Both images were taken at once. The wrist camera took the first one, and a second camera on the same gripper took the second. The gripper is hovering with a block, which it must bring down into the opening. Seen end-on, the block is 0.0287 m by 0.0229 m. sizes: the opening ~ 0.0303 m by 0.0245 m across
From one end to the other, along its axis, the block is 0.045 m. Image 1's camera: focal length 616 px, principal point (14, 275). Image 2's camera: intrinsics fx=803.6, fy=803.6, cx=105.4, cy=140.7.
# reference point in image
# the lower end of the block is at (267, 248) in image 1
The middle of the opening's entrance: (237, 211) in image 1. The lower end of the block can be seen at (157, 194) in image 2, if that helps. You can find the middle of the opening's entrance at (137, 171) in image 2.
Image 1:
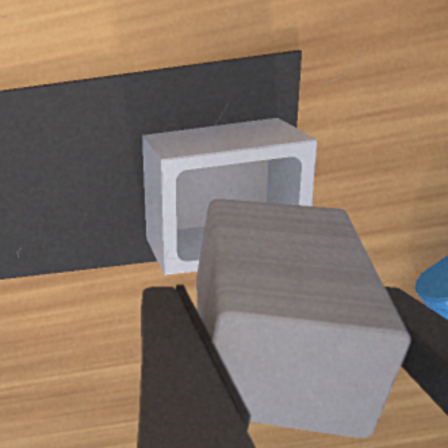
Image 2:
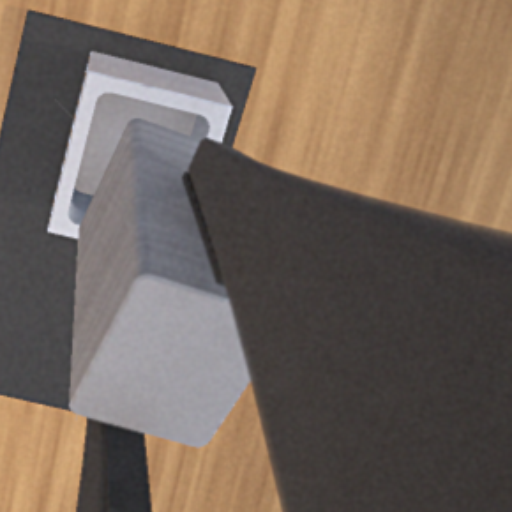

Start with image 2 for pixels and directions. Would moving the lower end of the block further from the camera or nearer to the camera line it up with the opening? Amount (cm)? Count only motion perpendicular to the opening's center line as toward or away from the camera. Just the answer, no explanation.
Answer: 0.0 cm
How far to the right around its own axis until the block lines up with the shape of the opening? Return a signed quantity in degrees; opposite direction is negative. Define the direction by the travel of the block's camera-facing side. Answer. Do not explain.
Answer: -8
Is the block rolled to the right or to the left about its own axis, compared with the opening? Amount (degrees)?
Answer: 8 degrees right
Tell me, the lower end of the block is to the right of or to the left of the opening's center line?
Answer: right
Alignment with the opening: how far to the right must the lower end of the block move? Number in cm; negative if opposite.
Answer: -0.3
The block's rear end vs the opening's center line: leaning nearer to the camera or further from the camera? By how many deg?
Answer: 14 degrees further
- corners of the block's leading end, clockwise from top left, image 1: (211, 199), (346, 210), (320, 296), (197, 283)
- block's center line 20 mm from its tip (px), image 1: (278, 296)
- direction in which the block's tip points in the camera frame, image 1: [0.23, -0.51, 0.83]
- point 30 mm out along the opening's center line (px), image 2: (142, 222)
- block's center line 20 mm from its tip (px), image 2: (163, 259)
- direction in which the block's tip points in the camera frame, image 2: [0.00, -0.50, 0.87]
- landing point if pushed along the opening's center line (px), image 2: (153, 168)
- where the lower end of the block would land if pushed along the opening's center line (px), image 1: (242, 222)
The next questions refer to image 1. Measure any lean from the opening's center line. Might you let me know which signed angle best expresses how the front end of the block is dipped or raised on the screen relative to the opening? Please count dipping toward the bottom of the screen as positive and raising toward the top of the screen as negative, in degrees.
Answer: -6°
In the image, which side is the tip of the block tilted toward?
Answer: Right
